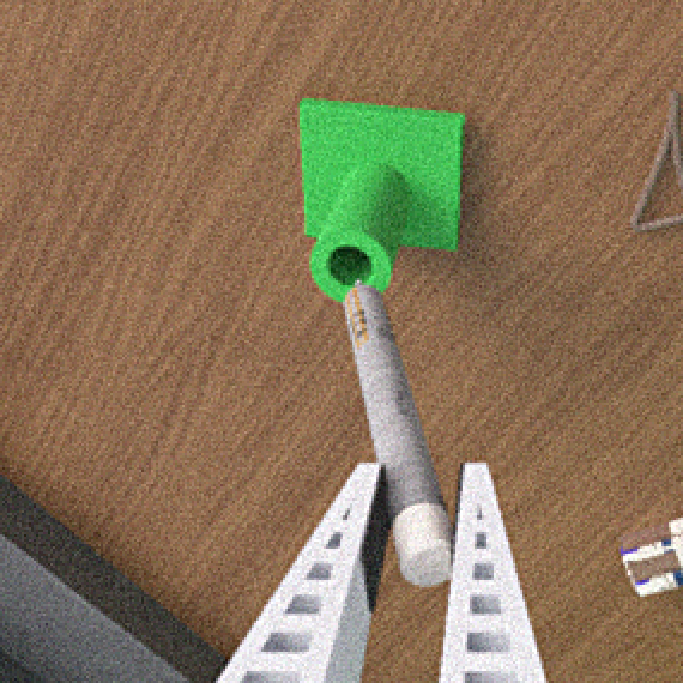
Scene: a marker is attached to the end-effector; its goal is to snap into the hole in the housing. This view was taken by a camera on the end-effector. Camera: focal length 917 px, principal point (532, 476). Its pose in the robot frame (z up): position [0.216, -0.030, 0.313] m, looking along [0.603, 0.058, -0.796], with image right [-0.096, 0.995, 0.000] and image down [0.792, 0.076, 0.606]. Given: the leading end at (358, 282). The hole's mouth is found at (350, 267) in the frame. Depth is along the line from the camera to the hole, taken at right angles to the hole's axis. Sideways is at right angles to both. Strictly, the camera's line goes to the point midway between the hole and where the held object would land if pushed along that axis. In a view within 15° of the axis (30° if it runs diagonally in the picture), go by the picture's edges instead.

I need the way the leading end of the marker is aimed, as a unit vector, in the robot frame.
[0.04, -0.25, -0.97]
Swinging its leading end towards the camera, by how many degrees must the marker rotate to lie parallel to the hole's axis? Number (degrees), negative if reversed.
7
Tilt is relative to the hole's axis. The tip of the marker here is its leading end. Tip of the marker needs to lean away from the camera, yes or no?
No
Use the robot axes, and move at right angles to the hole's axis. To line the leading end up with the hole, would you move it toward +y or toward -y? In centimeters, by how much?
-y, 0.26 cm
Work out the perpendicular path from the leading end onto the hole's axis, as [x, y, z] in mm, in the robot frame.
[-3.3, -2.6, 0.0]
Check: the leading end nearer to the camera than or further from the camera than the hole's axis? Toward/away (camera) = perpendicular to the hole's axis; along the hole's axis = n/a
further
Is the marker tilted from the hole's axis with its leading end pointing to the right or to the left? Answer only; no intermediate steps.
left
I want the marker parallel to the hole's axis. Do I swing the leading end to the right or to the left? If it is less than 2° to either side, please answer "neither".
right
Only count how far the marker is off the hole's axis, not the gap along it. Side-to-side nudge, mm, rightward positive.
-3.5 mm
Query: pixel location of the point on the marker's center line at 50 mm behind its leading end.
(380, 364)
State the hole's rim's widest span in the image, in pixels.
45 px
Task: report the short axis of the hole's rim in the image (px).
39 px
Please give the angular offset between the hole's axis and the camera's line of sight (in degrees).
27°
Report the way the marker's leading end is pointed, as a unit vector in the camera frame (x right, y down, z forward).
[-0.25, -0.57, 0.78]
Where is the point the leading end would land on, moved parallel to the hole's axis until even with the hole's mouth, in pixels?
(359, 279)
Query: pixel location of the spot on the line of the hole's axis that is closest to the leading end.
(349, 270)
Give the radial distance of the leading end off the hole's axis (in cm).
0.42 cm
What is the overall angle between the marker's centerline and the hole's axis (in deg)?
15°
